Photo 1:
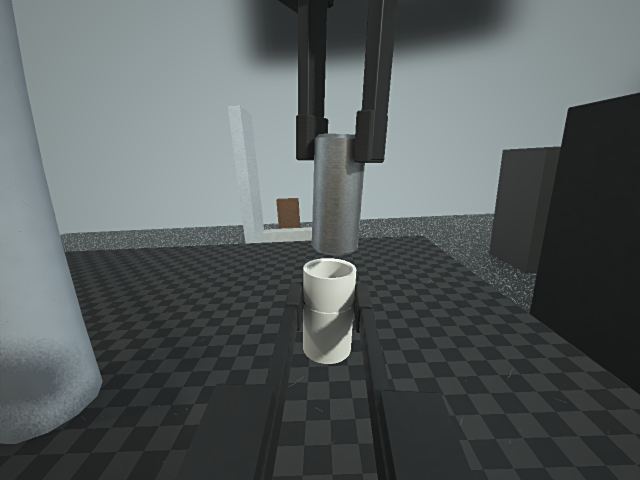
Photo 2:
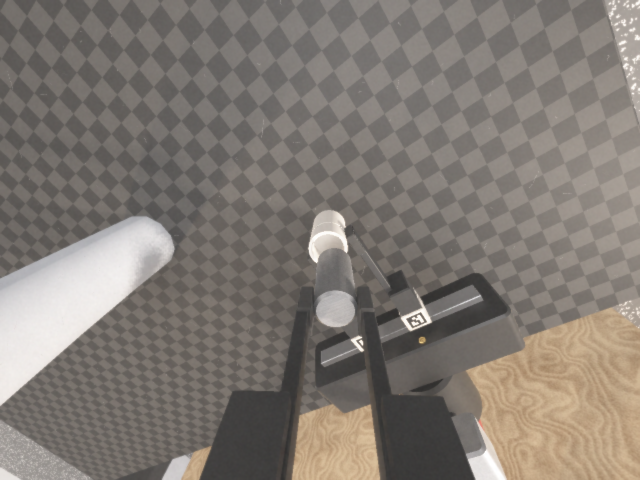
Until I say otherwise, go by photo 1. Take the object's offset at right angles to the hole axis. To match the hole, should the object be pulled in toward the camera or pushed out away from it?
Pushed out

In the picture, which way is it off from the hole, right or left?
right
